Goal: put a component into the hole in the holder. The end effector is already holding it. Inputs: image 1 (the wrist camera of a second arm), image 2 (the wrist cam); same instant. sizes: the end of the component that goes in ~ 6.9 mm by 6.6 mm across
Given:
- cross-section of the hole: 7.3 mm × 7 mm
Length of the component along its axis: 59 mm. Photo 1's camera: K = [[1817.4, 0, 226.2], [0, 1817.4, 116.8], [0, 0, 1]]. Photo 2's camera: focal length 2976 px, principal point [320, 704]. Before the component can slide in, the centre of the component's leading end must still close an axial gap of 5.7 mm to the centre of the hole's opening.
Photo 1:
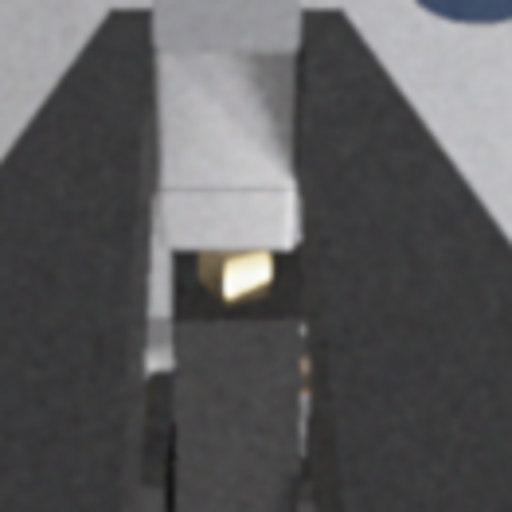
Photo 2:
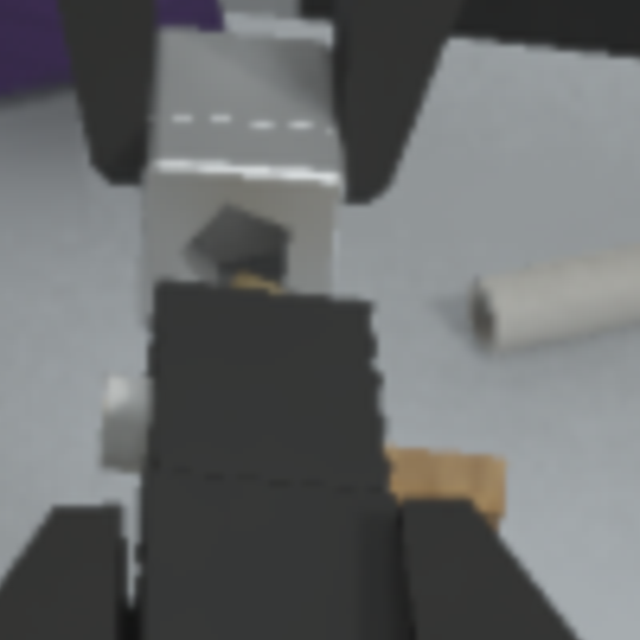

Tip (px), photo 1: [236, 234]
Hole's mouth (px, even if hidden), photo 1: [226, 204]
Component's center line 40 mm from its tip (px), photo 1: [236, 483]
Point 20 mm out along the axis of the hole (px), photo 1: [226, 343]
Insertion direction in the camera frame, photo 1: [0.00, -0.74, -0.67]
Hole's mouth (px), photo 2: [239, 257]
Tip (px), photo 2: [253, 320]
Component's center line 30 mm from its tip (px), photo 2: [262, 563]
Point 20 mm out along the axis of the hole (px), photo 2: [242, 401]
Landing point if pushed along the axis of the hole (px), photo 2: [252, 281]
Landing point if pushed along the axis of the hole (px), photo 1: [237, 191]

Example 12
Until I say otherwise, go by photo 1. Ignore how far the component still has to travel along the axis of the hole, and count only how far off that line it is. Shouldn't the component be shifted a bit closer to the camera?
Yes

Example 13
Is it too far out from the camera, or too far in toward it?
Too far out from the camera, 1.6 mm.

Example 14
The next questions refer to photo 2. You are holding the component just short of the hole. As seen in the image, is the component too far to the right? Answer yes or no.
Yes

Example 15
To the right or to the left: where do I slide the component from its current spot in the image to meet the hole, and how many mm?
To the left, 0.8 mm
